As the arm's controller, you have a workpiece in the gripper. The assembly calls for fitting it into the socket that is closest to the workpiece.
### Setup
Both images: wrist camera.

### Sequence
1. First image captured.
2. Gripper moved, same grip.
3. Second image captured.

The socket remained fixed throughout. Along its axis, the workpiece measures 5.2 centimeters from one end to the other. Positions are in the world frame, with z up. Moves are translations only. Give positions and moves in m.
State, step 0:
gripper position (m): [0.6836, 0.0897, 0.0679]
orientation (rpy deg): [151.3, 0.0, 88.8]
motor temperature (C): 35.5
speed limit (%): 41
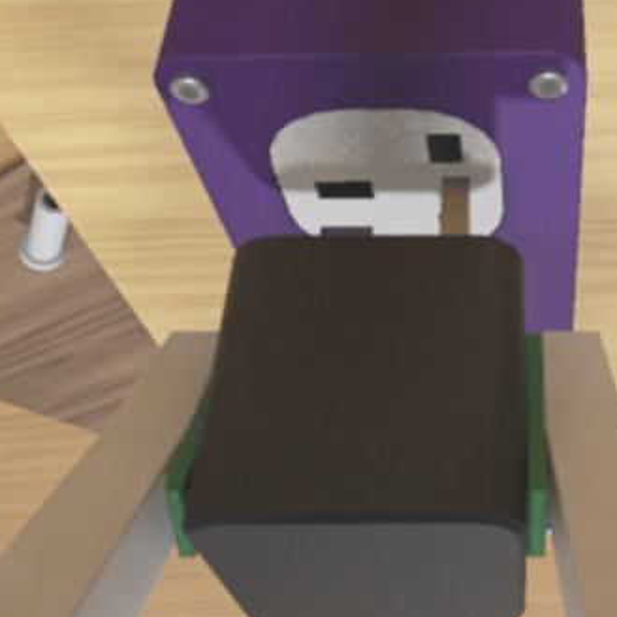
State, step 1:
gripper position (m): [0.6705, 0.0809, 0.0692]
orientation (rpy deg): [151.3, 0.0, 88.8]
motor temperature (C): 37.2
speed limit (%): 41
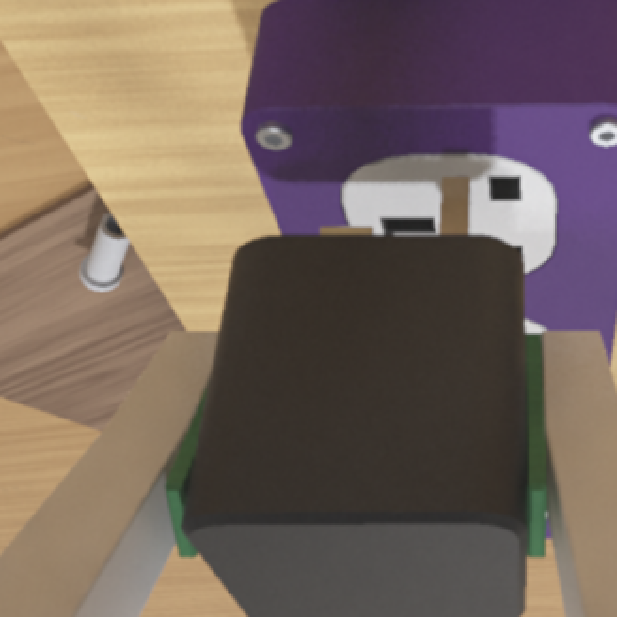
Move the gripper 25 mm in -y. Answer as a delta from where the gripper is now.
[0.0000, -0.0250, 0.0000]
